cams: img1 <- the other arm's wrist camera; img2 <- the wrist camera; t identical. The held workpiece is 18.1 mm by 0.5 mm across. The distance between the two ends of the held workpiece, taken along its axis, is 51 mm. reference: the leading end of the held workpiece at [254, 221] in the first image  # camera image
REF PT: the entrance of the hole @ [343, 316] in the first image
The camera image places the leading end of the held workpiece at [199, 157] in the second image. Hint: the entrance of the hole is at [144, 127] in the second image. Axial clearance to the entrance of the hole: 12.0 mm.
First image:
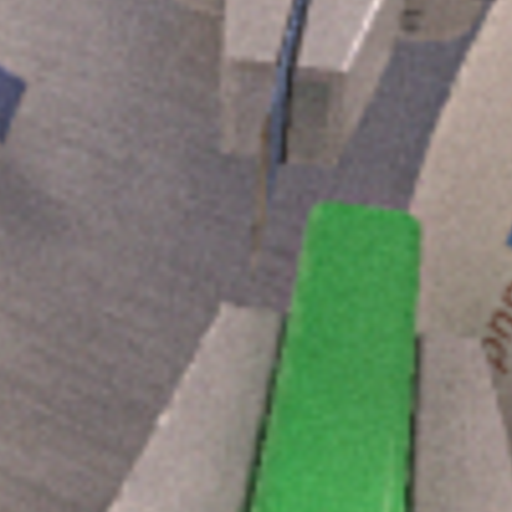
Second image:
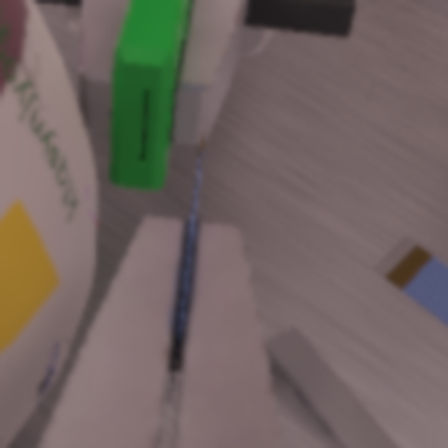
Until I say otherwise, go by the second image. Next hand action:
Move the held workpiece 12 mm left and 4 mm away from the camera. Then push it straight in.
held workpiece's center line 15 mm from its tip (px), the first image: [270, 153]
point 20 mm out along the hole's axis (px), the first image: [357, 214]
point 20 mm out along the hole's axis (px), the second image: [131, 187]
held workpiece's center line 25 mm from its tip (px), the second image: [189, 243]
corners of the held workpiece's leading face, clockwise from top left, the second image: [204, 121], [206, 121], [196, 191], [193, 191]
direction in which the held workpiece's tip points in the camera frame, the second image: [0.08, -0.60, 0.80]
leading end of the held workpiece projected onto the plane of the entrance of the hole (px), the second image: [204, 123]
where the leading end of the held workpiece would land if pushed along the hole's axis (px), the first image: [238, 283]
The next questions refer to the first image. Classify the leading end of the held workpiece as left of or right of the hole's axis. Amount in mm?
13 mm left
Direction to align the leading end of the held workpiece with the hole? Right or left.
right
